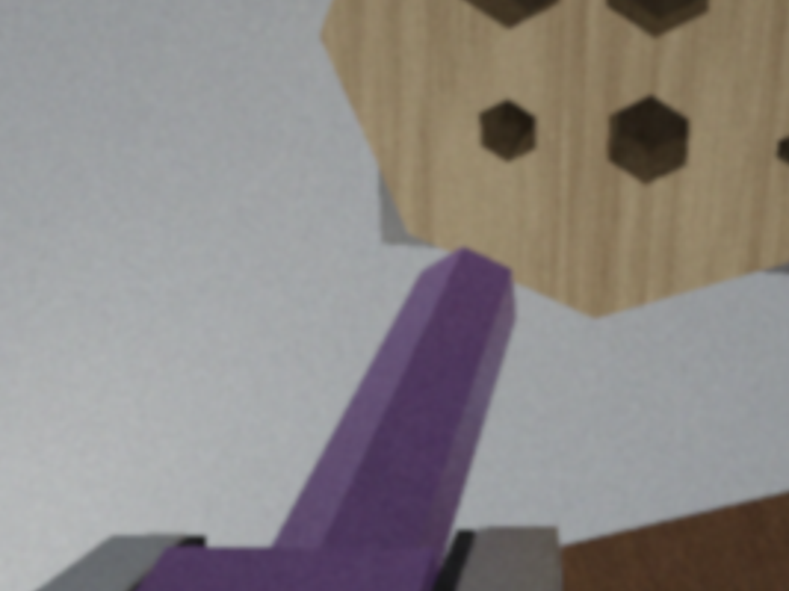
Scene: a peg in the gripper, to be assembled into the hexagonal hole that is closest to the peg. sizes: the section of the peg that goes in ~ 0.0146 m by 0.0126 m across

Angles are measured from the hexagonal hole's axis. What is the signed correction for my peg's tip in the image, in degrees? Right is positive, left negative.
2°
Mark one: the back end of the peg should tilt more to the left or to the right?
left
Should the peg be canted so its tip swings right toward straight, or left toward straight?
Right
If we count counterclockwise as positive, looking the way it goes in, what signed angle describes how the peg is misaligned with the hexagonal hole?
5°
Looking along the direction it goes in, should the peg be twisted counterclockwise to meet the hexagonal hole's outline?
No.
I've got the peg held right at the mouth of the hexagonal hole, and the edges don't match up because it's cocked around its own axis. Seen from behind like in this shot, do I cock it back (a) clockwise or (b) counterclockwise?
a
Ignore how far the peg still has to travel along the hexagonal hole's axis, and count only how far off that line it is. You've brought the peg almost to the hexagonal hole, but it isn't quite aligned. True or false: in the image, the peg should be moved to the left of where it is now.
True
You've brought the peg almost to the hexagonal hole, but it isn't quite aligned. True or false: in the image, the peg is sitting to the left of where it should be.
False
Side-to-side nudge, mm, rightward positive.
-11 mm
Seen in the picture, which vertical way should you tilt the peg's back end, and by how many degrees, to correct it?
Up, 3°
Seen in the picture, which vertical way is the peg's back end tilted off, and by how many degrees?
Down, 3°
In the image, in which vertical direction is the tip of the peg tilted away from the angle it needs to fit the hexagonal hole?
Up
